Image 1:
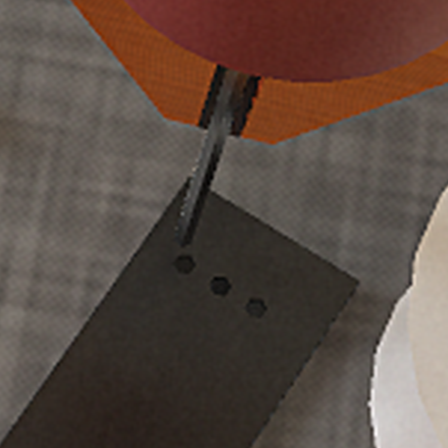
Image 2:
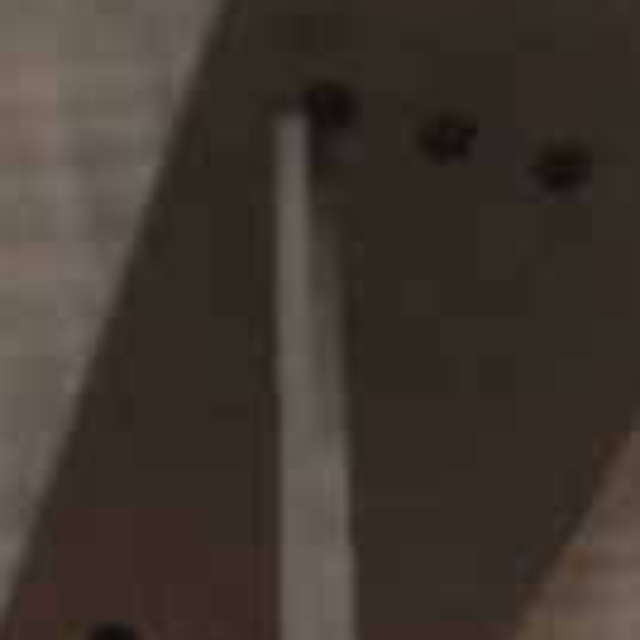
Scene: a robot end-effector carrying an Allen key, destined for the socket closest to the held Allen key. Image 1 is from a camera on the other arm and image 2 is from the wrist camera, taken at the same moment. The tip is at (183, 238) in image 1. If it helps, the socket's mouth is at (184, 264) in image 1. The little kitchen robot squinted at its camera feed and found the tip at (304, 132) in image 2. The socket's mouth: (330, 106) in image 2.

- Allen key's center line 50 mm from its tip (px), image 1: (219, 125)
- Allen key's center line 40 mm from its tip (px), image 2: (317, 590)
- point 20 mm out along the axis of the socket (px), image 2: (338, 278)
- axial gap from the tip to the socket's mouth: 6.7 mm
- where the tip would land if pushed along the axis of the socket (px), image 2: (303, 79)
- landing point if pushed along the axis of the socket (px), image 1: (178, 252)

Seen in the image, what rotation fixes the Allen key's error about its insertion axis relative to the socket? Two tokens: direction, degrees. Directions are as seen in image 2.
clockwise 19

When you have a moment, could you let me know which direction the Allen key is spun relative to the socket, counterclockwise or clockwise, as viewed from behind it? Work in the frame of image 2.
Counterclockwise

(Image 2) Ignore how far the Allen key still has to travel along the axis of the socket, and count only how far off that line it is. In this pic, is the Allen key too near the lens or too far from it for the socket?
Too near

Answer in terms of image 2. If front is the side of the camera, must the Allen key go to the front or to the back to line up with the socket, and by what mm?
To the back, 2.4 mm.

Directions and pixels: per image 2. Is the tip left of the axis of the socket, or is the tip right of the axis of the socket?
left

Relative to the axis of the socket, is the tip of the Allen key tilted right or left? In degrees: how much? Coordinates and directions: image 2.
0°

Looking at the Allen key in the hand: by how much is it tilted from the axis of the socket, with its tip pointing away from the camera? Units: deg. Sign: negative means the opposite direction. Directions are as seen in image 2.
-3

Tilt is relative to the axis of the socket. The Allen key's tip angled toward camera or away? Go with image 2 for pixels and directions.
toward
